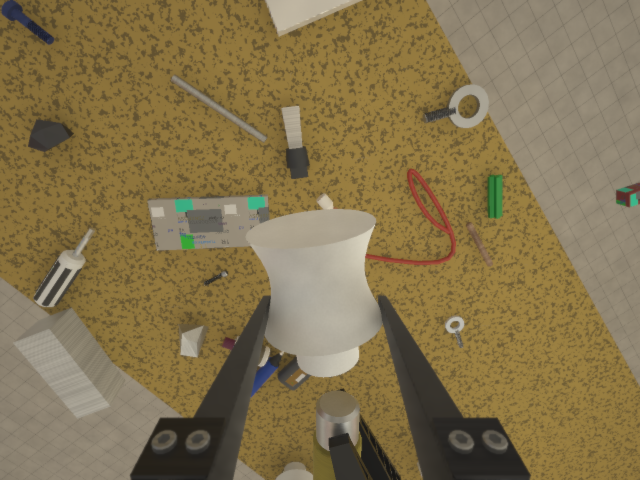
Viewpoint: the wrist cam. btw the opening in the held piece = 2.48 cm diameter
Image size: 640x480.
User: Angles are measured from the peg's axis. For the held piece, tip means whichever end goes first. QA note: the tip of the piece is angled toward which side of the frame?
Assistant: Right
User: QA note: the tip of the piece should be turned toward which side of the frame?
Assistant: Left
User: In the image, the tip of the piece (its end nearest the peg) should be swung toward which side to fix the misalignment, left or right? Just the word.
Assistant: left
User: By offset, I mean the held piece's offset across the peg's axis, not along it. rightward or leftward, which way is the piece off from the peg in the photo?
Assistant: leftward
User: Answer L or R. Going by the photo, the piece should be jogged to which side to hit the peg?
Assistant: R
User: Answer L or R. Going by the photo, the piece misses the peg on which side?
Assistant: L
